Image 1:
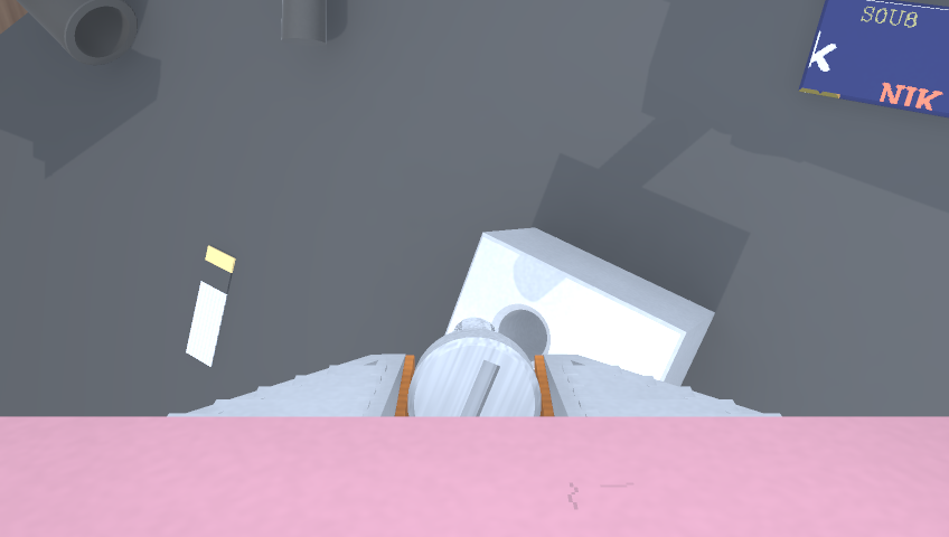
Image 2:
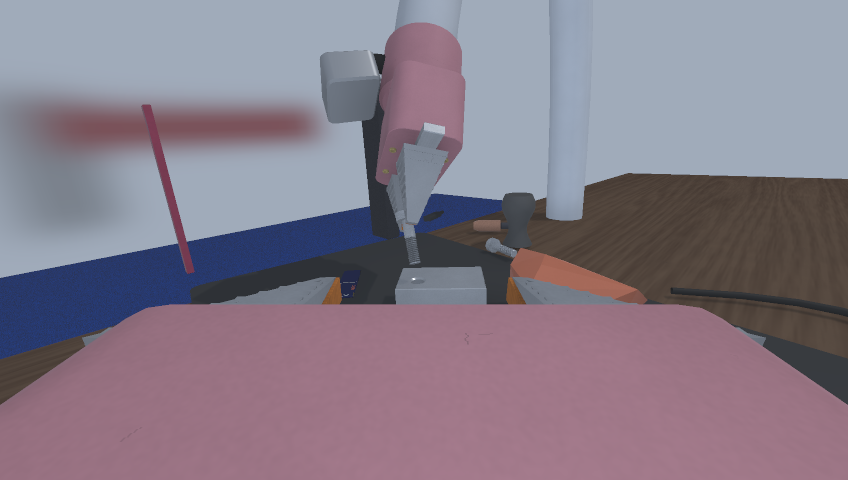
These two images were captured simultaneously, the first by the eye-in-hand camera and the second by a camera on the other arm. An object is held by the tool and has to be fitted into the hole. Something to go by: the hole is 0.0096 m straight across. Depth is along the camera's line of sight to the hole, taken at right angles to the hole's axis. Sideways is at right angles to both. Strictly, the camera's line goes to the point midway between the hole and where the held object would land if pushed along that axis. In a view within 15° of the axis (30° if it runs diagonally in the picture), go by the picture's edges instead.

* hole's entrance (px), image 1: (519, 337)
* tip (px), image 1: (474, 340)
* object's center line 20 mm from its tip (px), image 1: (474, 368)
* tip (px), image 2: (415, 263)
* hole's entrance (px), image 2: (417, 280)
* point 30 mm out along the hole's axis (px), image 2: (415, 239)
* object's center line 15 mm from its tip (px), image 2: (411, 242)
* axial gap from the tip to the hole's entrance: 13.7 mm
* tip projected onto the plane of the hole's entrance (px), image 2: (416, 281)
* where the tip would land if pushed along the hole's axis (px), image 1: (510, 327)
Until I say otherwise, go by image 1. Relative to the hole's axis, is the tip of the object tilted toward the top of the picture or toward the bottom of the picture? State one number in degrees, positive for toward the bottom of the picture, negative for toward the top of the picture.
-11
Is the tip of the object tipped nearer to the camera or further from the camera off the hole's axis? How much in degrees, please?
26° further
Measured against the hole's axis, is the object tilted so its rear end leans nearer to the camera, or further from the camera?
nearer
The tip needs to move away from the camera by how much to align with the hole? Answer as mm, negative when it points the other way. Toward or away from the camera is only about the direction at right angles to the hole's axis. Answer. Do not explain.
-1.0
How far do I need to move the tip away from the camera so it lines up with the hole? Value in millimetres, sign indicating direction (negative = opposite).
-1.0
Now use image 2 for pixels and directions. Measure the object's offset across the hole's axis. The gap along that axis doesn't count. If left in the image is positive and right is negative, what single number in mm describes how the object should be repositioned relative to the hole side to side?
-1.0 mm
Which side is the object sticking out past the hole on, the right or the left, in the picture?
left
